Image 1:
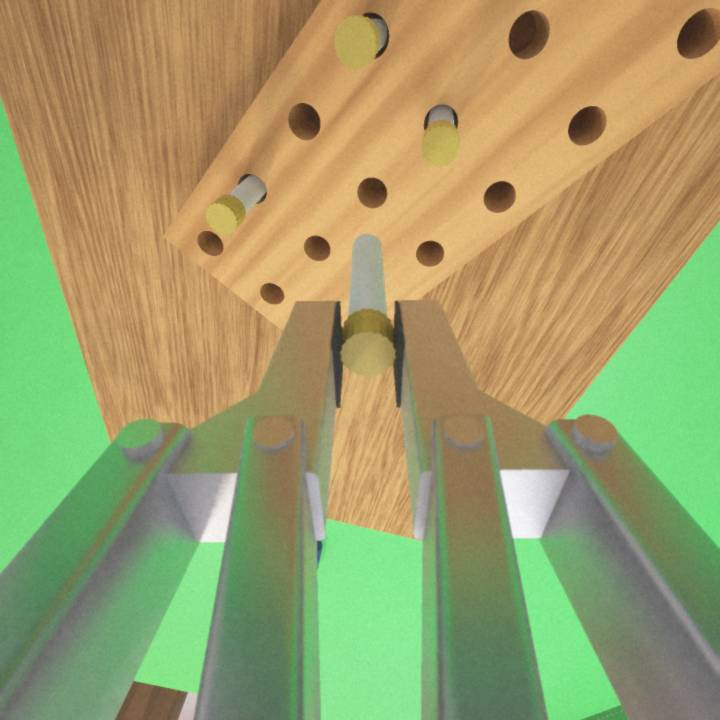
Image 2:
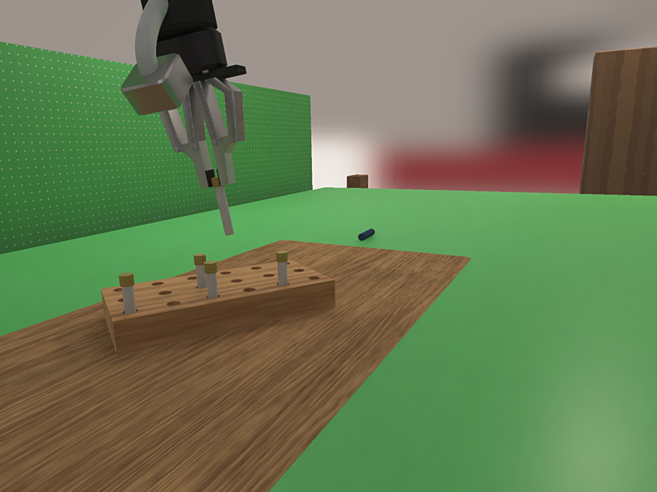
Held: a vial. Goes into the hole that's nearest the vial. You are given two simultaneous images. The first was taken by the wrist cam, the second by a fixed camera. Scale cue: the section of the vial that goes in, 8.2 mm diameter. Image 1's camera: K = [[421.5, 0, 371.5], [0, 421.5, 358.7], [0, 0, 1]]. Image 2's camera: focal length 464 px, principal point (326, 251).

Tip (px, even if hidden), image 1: (367, 246)
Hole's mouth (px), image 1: (372, 193)
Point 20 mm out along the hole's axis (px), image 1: (364, 214)
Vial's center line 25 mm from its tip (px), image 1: (367, 287)
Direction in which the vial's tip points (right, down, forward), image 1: [-0.01, -0.60, 0.80]
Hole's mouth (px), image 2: (236, 280)
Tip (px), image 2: (229, 234)
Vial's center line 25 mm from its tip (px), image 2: (223, 207)
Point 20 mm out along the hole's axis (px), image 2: (235, 259)
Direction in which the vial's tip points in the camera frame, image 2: [0.17, 0.96, 0.24]
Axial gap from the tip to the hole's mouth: 42.8 mm
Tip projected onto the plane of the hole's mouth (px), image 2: (232, 280)
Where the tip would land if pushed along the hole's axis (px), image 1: (383, 194)
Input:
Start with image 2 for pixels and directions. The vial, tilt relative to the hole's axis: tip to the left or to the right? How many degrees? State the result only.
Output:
9 degrees right
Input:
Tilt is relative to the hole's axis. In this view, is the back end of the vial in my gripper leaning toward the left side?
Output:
Yes
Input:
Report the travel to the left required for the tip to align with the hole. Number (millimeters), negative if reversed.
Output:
-3.4
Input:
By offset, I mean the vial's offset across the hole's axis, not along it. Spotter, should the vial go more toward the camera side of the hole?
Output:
Yes
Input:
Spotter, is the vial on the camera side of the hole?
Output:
No
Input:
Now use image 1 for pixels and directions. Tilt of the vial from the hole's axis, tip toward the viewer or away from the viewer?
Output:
Away
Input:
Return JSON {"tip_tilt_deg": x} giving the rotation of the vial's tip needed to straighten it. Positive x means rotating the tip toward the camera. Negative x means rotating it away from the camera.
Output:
{"tip_tilt_deg": 6}
